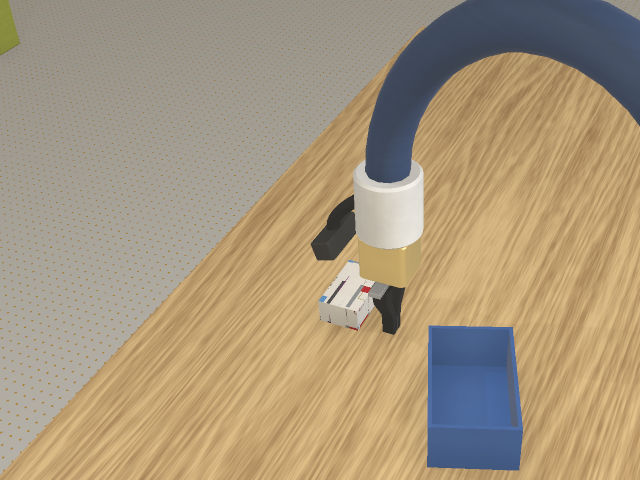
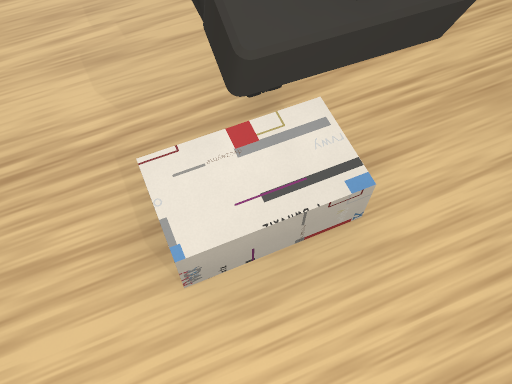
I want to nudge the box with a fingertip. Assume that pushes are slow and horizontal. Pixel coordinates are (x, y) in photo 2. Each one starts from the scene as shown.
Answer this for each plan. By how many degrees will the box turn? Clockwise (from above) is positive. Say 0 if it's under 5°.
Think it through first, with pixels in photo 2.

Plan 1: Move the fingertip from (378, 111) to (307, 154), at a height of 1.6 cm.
Center of mass: (254, 189)
Looking along the push, its line passes 0.1 cm right of the center of mass.
That leaves almost no lever to turn it.
Answer: 0

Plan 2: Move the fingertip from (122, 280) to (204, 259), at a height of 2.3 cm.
Center of mass: (254, 189)
Looking along the push, its line passes 2.9 cm right of the center of mass.
Pushing on the right turns it counterclockwise.
Answer: -12
